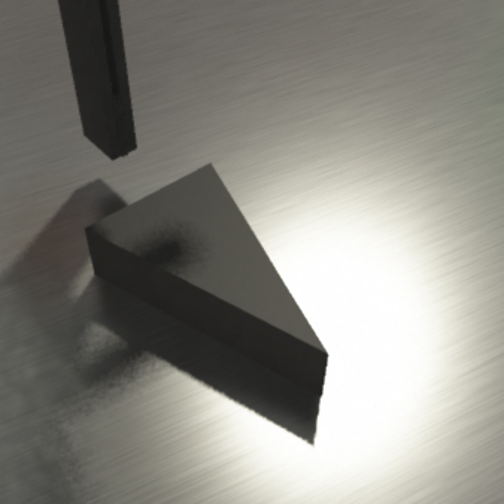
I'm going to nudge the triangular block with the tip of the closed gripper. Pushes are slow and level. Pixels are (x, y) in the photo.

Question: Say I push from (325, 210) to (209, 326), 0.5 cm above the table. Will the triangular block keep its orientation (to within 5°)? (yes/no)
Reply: no
